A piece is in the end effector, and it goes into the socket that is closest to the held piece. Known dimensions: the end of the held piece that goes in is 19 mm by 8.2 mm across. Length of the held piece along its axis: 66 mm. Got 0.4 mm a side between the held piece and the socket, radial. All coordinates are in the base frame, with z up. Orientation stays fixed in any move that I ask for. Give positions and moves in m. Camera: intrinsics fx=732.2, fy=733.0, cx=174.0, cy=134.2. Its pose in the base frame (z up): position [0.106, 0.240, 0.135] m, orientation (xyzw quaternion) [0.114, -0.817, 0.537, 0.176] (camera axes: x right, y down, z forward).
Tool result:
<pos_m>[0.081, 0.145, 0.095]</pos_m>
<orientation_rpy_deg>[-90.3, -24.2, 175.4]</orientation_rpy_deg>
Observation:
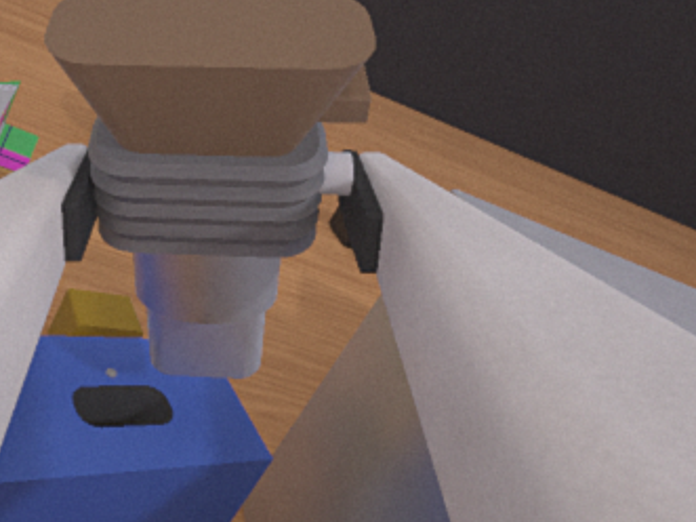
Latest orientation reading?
[-90.3, -24.2, 175.4]

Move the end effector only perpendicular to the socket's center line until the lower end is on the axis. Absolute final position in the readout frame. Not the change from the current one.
[0.089, 0.145, 0.095]
